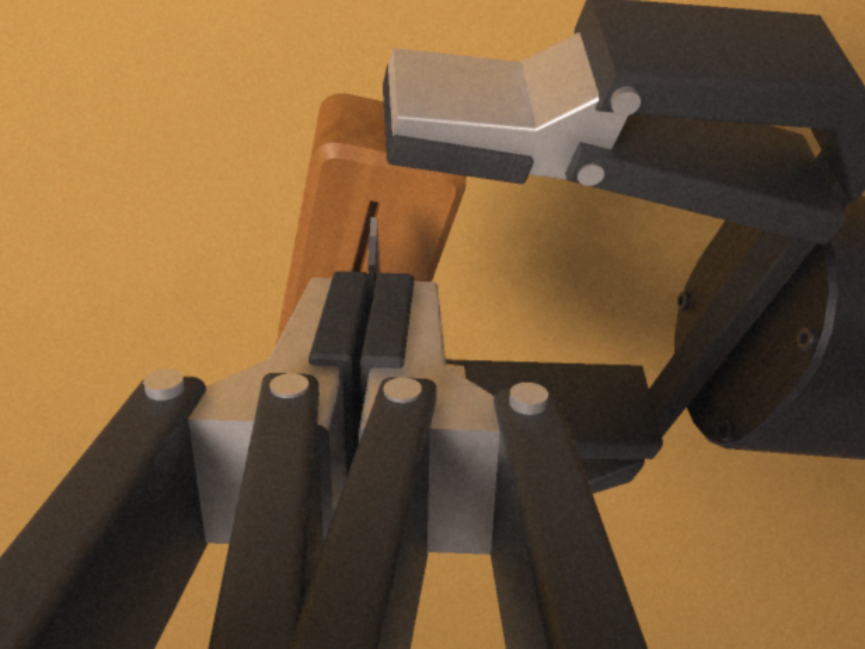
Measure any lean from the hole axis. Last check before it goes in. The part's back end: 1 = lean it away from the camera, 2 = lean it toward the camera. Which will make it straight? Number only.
2
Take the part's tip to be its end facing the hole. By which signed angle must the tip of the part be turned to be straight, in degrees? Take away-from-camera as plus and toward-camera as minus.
+4°
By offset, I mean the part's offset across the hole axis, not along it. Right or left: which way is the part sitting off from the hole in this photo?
right
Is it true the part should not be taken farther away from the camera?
No
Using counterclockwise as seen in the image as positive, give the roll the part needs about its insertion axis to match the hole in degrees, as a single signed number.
-14
